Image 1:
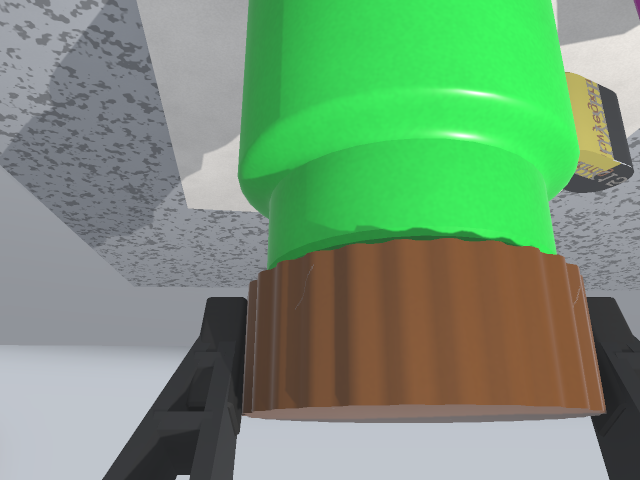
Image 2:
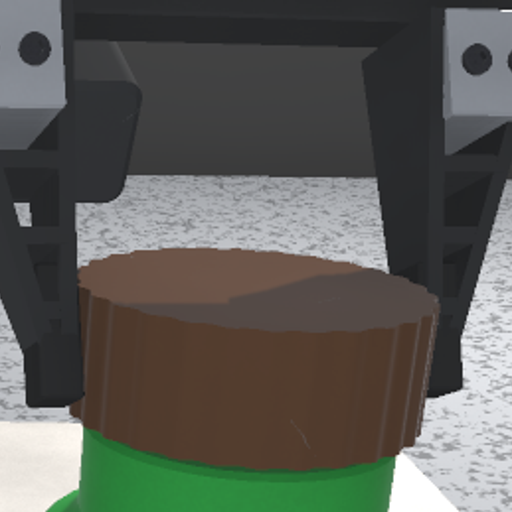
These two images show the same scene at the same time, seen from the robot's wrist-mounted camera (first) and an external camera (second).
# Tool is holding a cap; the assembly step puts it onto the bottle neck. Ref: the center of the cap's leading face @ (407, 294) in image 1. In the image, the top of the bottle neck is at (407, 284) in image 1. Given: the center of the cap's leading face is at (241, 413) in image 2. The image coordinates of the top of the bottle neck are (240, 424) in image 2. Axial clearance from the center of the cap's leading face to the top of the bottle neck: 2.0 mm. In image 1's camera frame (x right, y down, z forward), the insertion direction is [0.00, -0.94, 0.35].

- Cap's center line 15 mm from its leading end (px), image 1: (412, 380)
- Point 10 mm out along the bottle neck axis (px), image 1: (410, 339)
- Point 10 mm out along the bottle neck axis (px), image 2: (246, 364)
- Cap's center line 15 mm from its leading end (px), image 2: (251, 322)
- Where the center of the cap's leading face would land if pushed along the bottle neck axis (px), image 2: (240, 424)
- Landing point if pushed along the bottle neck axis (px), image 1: (407, 284)
